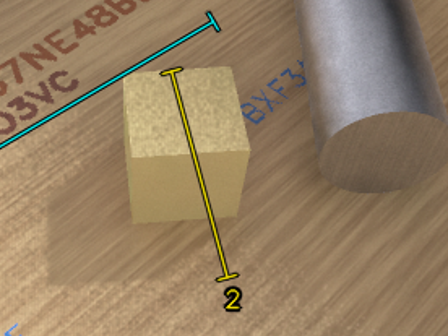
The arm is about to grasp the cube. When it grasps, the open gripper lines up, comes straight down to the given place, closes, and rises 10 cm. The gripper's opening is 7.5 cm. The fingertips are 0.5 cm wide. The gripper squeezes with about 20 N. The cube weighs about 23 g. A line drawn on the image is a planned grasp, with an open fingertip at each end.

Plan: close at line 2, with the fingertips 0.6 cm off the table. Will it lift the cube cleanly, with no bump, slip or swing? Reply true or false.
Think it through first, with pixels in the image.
Open fingertips: (171, 71) and (227, 277)
Way in: clear.
The fingers overlap it by 2.3 cm from their tips.
Width at the pads: 2.9 cm
Once gripped, the pads press on it head-on.
Weight: about 23 g
Center of mass: (180, 146), 0.5 cm horizontally from the middle of where it's gripped
The pads can hold that.
Answer: true
